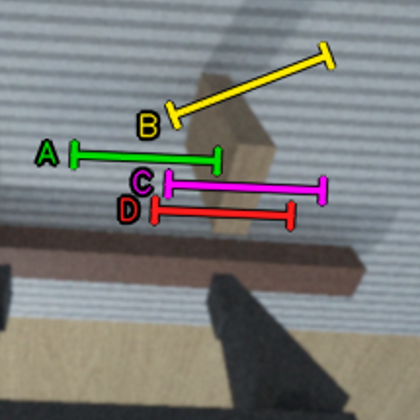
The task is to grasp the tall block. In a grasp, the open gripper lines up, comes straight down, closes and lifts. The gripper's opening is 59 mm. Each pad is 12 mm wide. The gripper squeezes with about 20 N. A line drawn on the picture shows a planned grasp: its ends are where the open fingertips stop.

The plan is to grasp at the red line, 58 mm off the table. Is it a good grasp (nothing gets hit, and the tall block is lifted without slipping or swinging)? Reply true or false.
true
